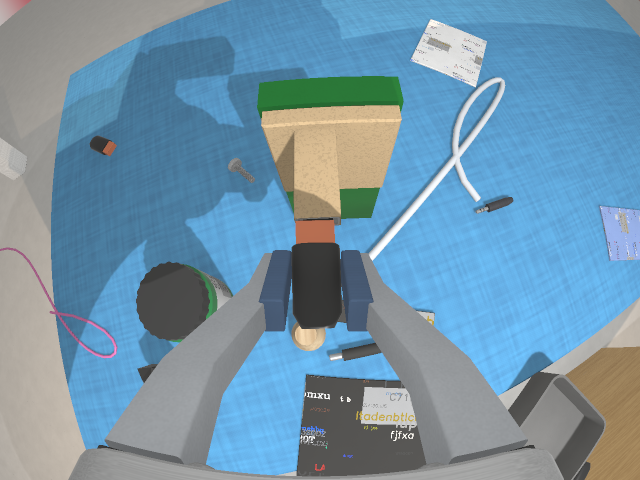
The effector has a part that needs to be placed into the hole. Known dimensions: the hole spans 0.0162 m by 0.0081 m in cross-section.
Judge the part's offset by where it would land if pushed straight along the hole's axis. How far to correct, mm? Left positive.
-1.4 mm

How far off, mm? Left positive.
1.4 mm

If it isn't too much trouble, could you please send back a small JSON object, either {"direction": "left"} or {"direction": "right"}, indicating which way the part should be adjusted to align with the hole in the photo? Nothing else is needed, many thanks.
{"direction": "right"}

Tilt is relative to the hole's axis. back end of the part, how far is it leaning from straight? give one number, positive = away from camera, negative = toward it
+2.6°

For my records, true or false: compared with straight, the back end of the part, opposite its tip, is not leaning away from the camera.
False

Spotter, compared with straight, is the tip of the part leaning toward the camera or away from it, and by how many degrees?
Toward the camera, 2.6°
